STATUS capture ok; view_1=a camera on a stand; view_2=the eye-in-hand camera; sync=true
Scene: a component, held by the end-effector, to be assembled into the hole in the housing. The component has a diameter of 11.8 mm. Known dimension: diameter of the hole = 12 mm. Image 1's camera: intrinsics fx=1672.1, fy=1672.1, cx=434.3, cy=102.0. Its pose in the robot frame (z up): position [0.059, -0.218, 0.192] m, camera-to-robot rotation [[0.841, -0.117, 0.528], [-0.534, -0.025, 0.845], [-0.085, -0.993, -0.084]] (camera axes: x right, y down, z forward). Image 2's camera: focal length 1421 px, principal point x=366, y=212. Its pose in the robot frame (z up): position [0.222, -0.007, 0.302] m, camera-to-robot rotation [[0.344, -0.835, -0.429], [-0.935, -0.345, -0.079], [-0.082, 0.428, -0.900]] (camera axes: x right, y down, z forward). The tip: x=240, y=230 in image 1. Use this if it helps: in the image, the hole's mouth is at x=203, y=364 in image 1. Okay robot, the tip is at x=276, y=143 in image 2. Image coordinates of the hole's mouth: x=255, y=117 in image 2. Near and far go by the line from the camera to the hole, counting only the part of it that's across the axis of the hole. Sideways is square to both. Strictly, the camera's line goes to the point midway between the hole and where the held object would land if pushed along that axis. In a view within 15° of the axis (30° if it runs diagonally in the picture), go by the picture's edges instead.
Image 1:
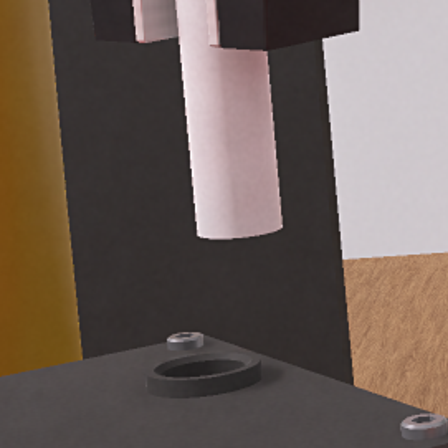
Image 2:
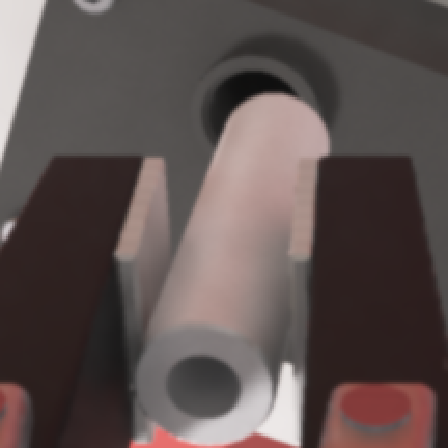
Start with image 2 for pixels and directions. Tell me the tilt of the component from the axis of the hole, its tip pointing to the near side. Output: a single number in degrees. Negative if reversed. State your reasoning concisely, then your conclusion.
Tip at x=276, y=143
30 mm back along its center line: x=238, y=271
If it were straight, that would be at x=231, y=267
The difference has a component of 1.4 px to the far side
At about 9.42 px/mm, that's 1.4 / 9.42 = 0.1 mm
Its tail end leans asin(0.1 / 30) = 0° that way
=> 0
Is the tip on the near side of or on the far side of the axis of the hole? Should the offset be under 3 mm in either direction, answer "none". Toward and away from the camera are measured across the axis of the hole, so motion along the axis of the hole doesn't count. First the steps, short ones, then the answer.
Image 2: tip at x=276, y=143, hole at x=255, y=117
Image 1: tip at x=240, y=230, hole at x=203, y=364
Let g be the gap along the axis, d the offset away from image 2's camera, and s the offset to the right in image 2
s ≈ 3.4 mm
In image 2 it looks 1.7 mm out along the axis: 0.4 g + 0.92 d - 0.02 s = 1.7
In image 1 it looks 17.8 mm out along the axis: 0.97 g - 0.08 d - 0.21 s = 17.8
Solving: g = 18.6 mm, d = -6.2 mm
=> near side
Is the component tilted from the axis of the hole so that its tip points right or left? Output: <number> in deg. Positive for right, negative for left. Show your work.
Tip at x=276, y=143
30 mm back along its center line: x=238, y=271
If it were straight, that would be at x=231, y=267
The difference has a component of 7.9 px right
At about 10.82 px/mm, that's 7.9 / 10.82 = 0.7 mm
Its tail end leans asin(0.7 / 30) = 1° that way, so its tip points left
=> -1
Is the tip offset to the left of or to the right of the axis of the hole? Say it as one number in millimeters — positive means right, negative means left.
3.4
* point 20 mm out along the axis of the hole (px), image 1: x=189, y=223
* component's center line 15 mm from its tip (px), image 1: x=230, y=123
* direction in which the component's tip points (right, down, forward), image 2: [0.06, -0.44, 0.90]
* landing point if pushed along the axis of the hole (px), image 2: x=297, y=85
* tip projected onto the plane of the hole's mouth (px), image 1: x=252, y=360
